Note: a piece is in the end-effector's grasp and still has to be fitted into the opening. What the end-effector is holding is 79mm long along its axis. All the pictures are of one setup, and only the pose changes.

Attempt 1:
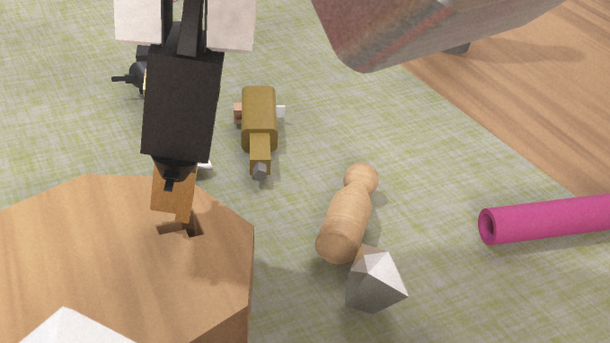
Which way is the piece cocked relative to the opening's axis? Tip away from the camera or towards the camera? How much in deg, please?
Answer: Towards, 2°

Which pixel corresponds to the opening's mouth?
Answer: (178,225)

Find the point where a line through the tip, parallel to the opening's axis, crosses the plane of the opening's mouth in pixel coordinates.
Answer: (172,222)

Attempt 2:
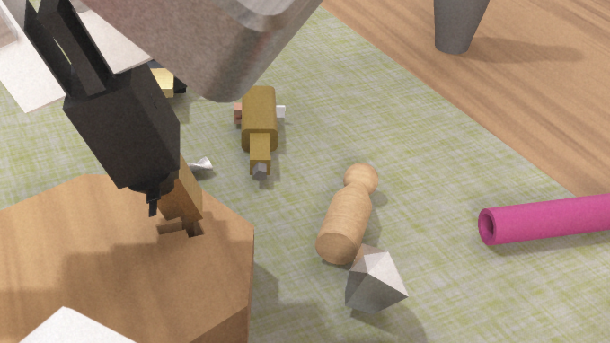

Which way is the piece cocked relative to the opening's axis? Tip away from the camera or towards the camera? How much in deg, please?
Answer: Away, 6°

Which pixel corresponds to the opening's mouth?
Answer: (178,225)

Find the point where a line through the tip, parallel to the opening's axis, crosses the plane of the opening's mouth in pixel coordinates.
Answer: (185,220)

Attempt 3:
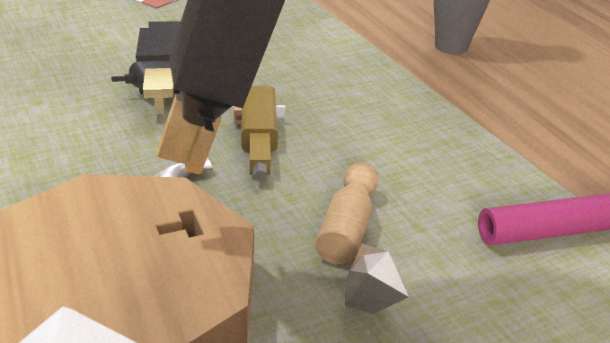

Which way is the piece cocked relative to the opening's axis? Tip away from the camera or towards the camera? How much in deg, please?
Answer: Towards, 4°

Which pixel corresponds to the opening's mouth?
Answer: (178,225)

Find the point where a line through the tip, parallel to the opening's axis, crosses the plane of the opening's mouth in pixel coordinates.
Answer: (183,228)

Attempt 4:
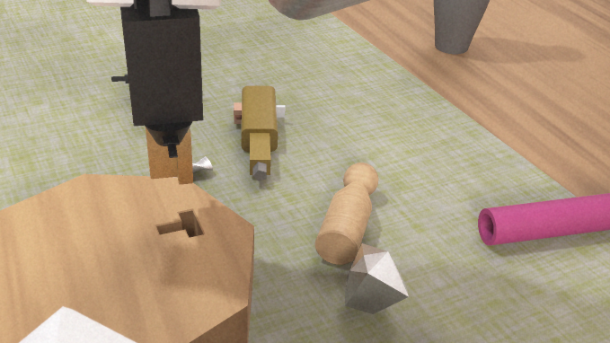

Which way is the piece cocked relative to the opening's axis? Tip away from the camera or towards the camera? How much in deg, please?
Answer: Away, 2°

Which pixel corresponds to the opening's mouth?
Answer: (178,225)

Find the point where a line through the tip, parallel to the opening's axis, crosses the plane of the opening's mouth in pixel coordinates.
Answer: (174,213)

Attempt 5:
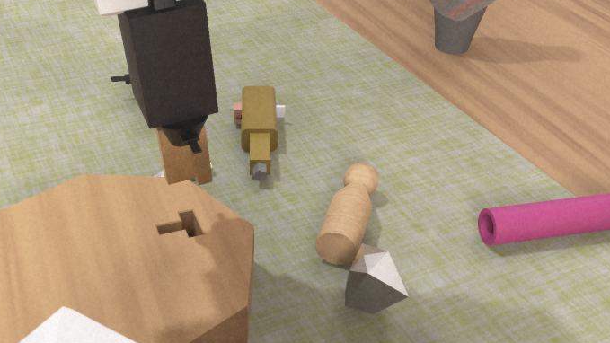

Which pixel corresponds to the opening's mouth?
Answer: (178,225)

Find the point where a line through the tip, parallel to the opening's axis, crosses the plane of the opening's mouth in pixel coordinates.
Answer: (189,225)

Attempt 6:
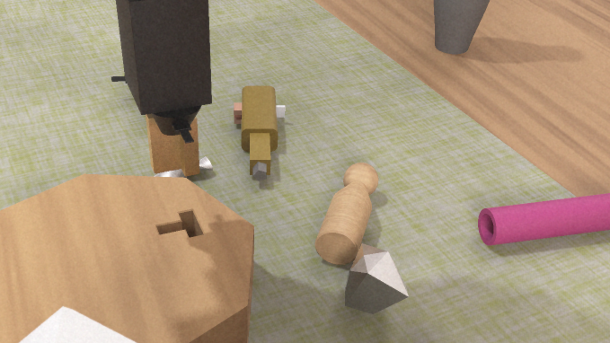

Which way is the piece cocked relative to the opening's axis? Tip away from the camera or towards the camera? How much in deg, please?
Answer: 0°

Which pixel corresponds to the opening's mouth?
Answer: (178,225)

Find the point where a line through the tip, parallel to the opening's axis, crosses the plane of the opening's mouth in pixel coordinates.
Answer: (178,225)
